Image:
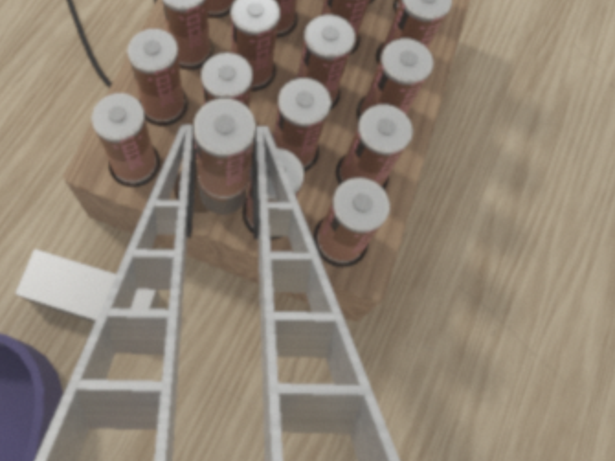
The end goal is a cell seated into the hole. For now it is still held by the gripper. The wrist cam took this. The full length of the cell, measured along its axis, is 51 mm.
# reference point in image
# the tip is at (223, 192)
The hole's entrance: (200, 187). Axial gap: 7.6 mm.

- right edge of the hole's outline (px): (227, 185)
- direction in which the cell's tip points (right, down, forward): [0.00, 0.39, 0.92]
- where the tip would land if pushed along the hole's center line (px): (223, 200)
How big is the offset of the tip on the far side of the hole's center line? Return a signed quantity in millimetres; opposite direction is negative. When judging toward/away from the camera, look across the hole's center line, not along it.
-5.0
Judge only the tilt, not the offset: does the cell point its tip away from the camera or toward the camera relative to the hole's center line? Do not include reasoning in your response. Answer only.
away
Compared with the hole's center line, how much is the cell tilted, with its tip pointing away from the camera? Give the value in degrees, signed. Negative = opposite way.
2
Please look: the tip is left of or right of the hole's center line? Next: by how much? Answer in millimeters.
7.0 mm right
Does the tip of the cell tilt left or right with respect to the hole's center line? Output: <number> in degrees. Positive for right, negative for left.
-1
